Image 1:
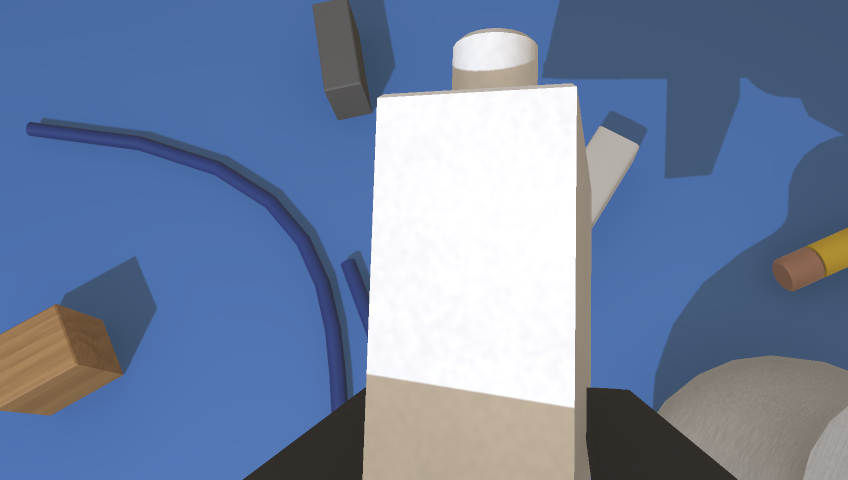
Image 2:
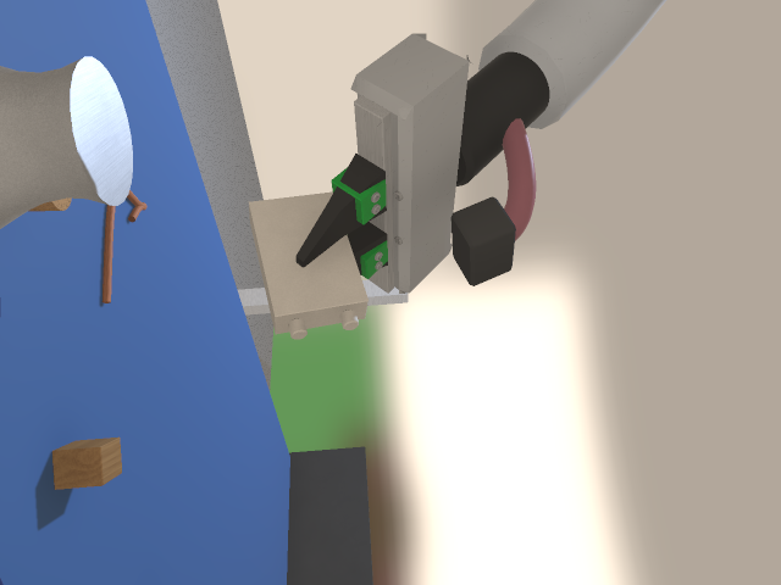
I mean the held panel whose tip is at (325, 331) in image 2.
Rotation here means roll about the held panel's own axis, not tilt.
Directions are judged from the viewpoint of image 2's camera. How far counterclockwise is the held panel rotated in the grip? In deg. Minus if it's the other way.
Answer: -9
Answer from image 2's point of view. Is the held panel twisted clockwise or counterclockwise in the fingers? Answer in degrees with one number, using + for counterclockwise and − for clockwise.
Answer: -9
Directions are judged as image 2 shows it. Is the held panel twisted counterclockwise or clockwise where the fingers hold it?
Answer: clockwise
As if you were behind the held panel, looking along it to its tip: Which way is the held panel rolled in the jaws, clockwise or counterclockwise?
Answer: counterclockwise
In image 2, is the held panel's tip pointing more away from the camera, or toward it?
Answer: toward
